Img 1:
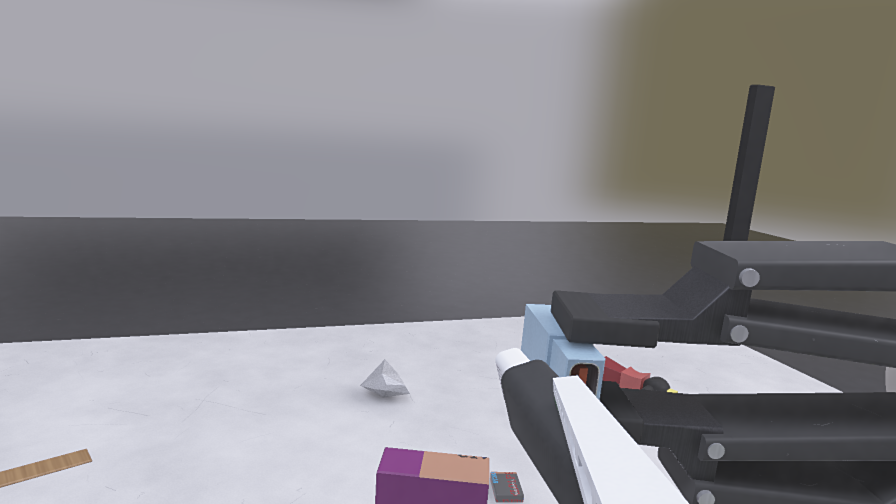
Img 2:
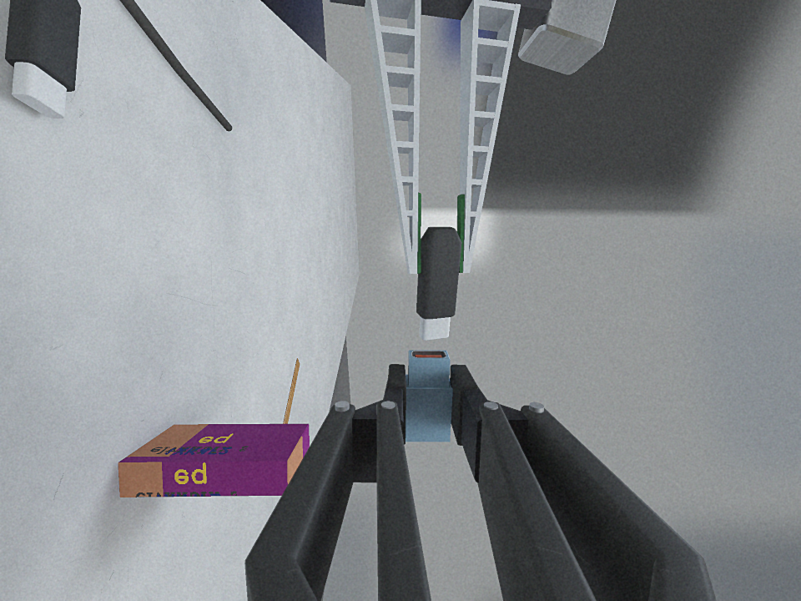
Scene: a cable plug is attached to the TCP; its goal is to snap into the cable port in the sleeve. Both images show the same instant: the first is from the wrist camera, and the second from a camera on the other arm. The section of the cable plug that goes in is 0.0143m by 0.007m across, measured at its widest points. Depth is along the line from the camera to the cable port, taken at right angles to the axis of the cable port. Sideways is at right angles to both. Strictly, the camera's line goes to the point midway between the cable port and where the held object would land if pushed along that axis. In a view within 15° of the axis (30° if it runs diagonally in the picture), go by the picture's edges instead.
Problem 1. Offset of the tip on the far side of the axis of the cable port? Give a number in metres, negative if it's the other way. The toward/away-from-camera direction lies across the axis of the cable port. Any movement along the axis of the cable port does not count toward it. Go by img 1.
-0.0144
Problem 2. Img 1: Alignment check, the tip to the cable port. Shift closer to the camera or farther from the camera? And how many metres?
farther, 0.0144 m
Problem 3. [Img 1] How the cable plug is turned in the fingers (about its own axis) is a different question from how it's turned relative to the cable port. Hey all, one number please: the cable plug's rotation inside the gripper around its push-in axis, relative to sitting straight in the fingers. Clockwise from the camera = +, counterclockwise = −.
-7°
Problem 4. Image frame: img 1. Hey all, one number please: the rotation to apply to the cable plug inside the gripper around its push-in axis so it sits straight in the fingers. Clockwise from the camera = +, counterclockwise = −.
7°
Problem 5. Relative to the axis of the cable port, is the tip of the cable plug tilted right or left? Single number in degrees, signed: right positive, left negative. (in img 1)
-6
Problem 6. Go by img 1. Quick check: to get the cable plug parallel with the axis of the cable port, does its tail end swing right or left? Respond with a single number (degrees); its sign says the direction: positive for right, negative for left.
-6
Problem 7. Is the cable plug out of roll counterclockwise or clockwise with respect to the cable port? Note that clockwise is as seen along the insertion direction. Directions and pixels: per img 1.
counterclockwise
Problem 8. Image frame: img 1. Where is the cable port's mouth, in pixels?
(582, 390)
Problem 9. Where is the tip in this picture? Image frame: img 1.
(512, 375)
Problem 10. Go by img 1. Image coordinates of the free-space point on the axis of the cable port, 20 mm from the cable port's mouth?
(610, 430)
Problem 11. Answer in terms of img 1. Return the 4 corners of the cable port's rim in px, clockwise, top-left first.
(571, 363), (599, 364), (592, 417), (564, 416)
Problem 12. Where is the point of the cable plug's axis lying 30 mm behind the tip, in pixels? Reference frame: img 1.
(560, 437)
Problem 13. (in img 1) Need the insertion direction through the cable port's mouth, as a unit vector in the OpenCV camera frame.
[-0.10, -0.22, 0.97]
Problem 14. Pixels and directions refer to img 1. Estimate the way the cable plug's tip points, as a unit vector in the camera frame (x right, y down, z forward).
[-0.21, -0.21, 0.95]
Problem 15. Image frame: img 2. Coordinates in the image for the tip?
(433, 336)
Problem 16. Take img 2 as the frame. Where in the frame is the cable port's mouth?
(428, 354)
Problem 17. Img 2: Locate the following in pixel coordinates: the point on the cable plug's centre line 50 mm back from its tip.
(441, 234)
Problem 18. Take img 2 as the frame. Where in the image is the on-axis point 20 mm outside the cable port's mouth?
(430, 310)
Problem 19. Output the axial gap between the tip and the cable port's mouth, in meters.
0.0016 m
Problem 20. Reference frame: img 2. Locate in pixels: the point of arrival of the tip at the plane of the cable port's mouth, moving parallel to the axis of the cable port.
(433, 339)
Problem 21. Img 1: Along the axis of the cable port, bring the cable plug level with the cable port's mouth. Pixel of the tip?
(511, 372)
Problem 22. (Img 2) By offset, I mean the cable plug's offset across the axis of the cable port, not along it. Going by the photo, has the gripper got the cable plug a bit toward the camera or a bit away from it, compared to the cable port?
A bit away from the camera, 19.3 mm.
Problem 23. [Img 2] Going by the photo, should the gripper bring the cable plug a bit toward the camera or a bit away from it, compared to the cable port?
A bit toward the camera, 19.3 mm.
